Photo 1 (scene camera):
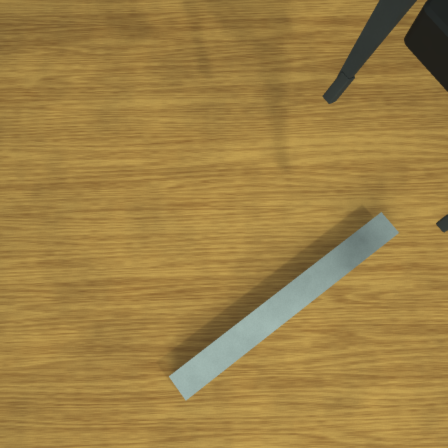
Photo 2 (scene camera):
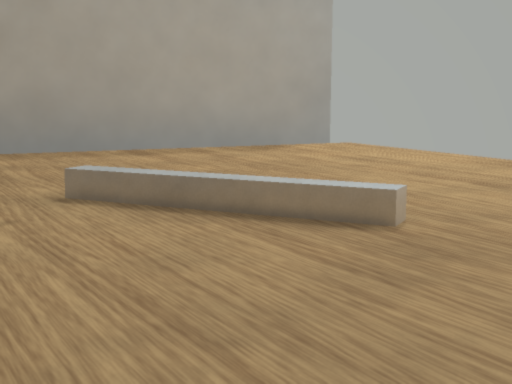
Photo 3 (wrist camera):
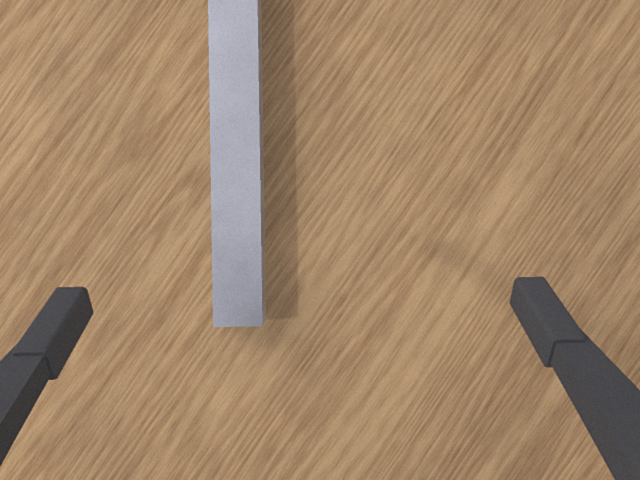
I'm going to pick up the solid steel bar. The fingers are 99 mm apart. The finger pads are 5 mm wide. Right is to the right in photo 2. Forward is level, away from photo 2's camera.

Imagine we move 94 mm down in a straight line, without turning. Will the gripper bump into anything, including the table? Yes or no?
No
